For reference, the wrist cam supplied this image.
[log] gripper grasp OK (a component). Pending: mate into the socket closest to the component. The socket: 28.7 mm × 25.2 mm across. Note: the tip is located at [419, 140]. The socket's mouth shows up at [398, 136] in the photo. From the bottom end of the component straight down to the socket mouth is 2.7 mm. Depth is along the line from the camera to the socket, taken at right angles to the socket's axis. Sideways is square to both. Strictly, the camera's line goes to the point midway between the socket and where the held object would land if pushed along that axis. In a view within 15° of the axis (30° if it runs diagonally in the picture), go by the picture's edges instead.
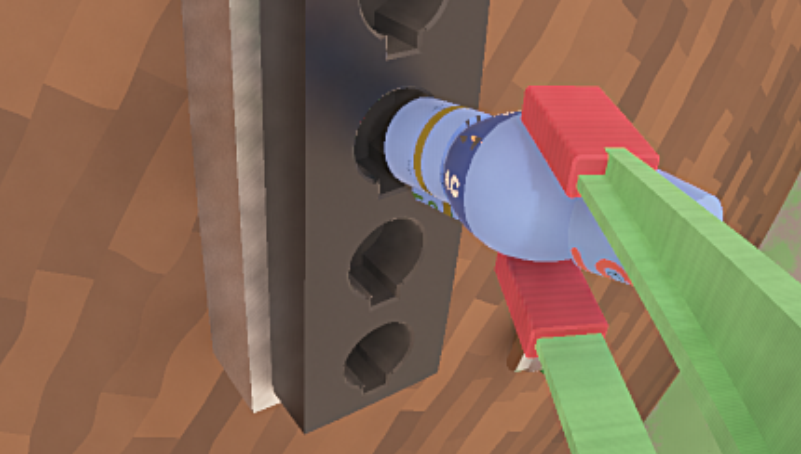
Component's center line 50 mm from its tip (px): [573, 199]
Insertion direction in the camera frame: [-0.48, -0.42, 0.77]
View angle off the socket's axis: 46 degrees
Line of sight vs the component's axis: 41 degrees
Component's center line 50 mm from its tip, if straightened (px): [567, 243]
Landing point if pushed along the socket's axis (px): [412, 135]

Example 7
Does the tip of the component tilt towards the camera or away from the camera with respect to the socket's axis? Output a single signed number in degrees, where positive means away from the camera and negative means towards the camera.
8

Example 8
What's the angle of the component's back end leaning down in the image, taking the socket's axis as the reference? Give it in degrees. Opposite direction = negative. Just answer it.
-9

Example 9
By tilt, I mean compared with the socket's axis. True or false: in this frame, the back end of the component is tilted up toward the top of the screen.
True

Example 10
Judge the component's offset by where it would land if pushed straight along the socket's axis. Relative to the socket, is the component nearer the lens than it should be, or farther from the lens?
Farther

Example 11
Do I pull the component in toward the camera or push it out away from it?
Pull it in toward the camera, 4 mm.
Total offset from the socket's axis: 0.4 cm
